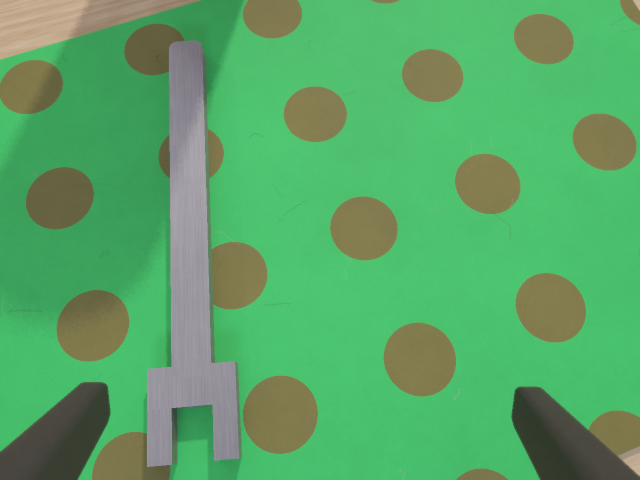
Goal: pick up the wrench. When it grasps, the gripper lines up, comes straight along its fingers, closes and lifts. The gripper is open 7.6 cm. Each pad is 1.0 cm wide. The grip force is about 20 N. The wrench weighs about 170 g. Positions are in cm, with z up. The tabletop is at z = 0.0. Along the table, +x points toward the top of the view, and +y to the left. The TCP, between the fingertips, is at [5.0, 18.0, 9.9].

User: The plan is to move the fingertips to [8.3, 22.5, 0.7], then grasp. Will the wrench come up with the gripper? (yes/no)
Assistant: yes
